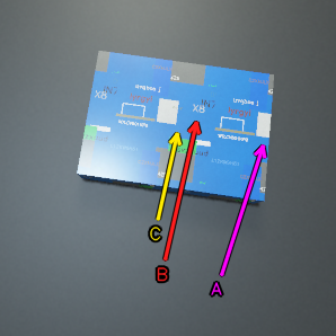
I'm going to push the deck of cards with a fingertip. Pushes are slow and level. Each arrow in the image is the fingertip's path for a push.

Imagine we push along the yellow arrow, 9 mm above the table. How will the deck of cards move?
It slides along with almost no turn.
